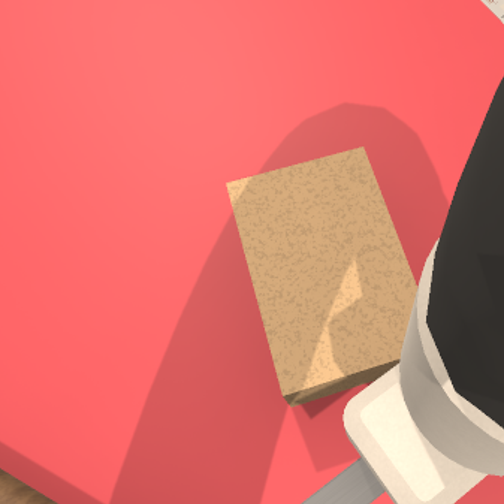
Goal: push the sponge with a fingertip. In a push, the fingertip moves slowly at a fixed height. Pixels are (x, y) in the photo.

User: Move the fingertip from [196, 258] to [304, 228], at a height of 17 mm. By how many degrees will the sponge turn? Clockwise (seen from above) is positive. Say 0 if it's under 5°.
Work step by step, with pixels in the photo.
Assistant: In the photo, it goes mostly right.
The center of mass is at [328, 272].
The push's line passes above the center of mass.
Pushing right, above the center of mass, turns it clockwise.
Answer: 27
